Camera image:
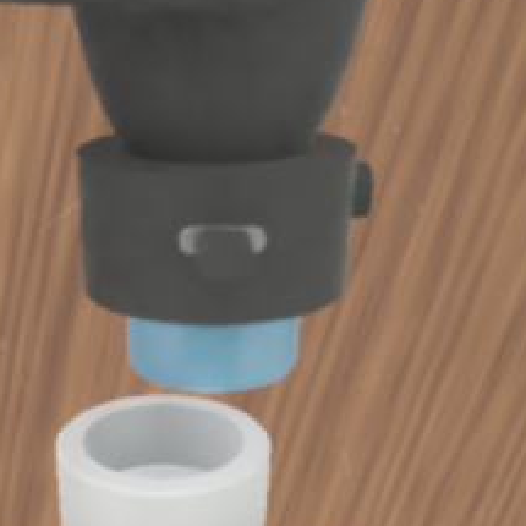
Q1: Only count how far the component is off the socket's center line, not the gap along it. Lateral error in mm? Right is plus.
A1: 5.0 mm
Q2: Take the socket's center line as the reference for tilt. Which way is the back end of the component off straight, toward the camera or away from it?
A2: Away from the camera, by 2°.
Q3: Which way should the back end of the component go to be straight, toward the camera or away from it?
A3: Toward the camera, by 2°.
